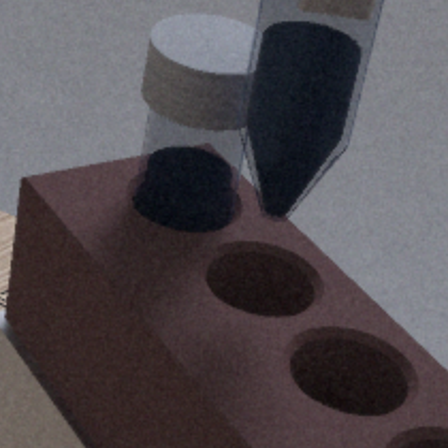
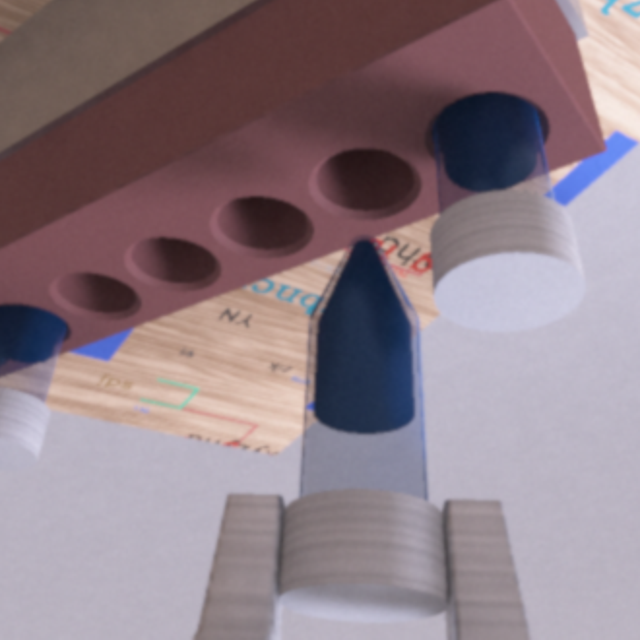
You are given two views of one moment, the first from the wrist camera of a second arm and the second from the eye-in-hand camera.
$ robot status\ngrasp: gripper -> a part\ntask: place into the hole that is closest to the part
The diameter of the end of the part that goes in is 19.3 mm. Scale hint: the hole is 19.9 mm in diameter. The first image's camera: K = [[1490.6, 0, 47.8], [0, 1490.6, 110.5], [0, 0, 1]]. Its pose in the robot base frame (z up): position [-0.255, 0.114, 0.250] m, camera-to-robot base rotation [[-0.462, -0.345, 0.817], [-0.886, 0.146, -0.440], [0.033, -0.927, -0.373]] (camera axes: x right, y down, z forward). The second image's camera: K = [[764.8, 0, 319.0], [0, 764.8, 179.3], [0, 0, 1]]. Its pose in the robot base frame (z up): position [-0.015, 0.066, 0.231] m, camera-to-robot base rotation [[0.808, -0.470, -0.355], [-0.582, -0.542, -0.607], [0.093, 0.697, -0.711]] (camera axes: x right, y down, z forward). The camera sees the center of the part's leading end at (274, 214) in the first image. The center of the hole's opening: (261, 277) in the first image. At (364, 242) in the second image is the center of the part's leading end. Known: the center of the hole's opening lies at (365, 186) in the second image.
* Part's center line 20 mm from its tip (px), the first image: (296, 116)
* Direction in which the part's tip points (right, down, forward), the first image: [-0.10, 0.86, 0.50]
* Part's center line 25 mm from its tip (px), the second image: (363, 363)
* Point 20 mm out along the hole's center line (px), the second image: (364, 269)
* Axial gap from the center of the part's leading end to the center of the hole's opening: 13.9 mm
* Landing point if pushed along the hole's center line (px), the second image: (364, 185)
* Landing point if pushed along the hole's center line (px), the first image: (260, 277)

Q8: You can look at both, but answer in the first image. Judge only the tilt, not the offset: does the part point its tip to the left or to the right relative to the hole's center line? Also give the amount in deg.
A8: 0.2 degrees right

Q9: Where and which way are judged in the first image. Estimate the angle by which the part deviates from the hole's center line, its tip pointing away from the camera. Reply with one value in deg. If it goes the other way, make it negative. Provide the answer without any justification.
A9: 0.2
